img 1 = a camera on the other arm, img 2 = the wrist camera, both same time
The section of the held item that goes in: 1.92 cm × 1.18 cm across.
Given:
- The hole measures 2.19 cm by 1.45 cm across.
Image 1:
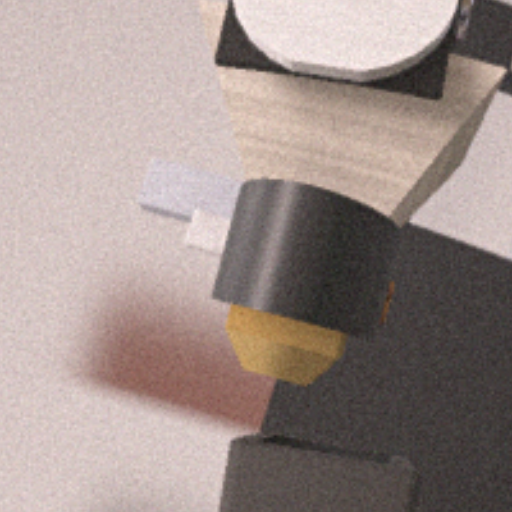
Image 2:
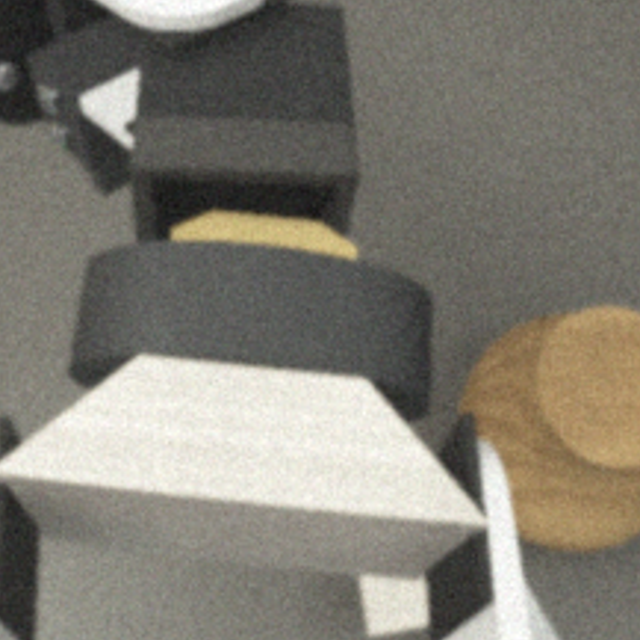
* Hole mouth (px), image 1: (330, 448)
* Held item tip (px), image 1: (280, 375)
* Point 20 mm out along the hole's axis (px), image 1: (361, 273)
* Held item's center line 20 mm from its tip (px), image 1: (325, 207)
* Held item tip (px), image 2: (264, 233)
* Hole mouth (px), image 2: (241, 218)
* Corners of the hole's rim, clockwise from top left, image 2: (149, 179), (339, 185), (324, 255), (153, 250)
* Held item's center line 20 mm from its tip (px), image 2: (248, 402)
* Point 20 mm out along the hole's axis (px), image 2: (240, 365)
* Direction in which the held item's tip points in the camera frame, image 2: [0.12, -0.93, 0.35]
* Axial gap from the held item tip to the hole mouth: 7 mm
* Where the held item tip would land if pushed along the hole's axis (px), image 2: (264, 182)
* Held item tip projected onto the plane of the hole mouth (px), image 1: (269, 436)
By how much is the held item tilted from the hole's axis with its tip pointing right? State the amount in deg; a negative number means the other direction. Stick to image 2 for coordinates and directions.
5
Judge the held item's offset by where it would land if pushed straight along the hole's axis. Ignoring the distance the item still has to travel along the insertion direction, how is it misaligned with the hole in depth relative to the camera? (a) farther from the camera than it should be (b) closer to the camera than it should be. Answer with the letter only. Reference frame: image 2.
b
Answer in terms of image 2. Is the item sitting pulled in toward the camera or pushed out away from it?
Pulled in toward the camera, 7 mm.
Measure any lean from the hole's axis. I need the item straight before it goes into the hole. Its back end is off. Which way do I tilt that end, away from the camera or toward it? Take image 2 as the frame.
Toward the camera.
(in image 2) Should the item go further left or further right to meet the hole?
left
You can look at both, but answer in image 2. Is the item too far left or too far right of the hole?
right
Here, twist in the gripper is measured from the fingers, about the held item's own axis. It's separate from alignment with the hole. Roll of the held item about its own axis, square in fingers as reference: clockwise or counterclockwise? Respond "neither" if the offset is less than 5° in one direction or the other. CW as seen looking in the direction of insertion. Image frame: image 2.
neither
